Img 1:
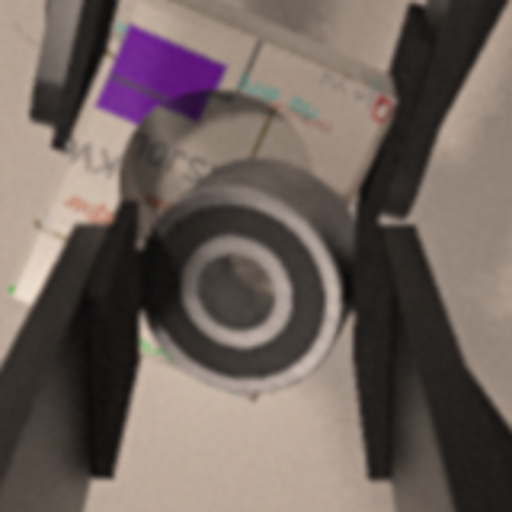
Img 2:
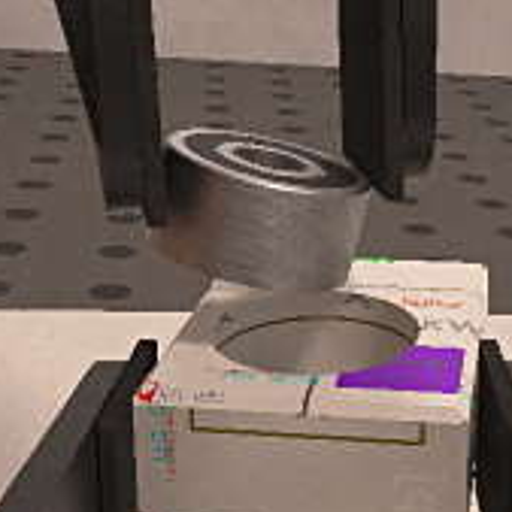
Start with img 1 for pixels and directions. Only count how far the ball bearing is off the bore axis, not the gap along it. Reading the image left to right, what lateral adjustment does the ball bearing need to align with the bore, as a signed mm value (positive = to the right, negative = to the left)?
-8 mm

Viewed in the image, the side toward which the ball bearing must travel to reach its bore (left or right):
Left

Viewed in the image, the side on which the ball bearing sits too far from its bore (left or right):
Right

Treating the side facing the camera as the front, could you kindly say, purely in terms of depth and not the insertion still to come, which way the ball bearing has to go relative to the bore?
Toward the front

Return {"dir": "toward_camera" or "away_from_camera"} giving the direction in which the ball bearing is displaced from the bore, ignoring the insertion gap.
{"dir": "away_from_camera"}

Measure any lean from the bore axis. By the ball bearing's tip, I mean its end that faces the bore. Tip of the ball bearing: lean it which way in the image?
Left

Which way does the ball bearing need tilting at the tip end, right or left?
Left

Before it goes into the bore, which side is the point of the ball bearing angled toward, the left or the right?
It's angled toward the right.
